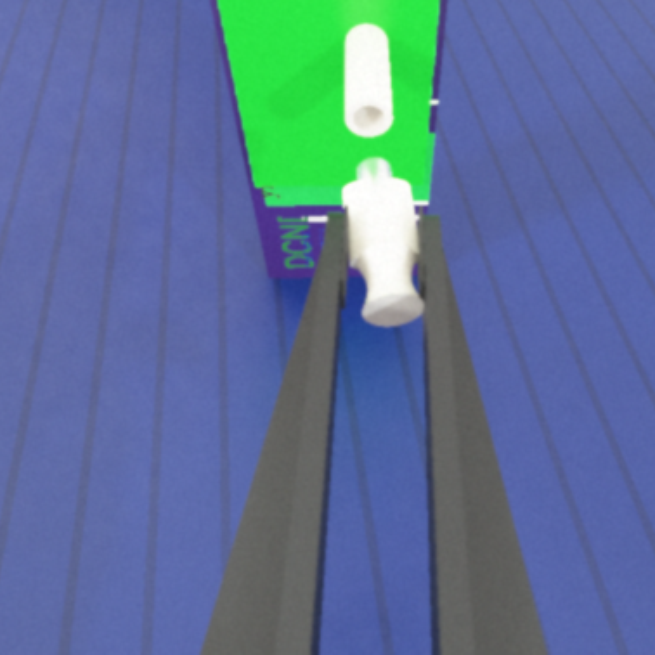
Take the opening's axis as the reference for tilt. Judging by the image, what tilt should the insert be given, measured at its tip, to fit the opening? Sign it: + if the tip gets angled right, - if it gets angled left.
4°
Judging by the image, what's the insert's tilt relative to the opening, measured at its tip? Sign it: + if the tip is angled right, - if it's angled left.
-4°
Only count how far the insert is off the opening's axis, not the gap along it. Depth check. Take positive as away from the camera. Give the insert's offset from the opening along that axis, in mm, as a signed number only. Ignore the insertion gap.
+1.7
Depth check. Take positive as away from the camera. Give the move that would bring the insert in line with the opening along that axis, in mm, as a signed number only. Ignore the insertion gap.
-1.7
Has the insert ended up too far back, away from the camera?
Yes
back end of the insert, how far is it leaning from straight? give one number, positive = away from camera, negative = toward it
+2°
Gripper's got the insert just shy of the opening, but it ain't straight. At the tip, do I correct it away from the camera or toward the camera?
Away
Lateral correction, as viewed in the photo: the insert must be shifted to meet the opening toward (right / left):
Left
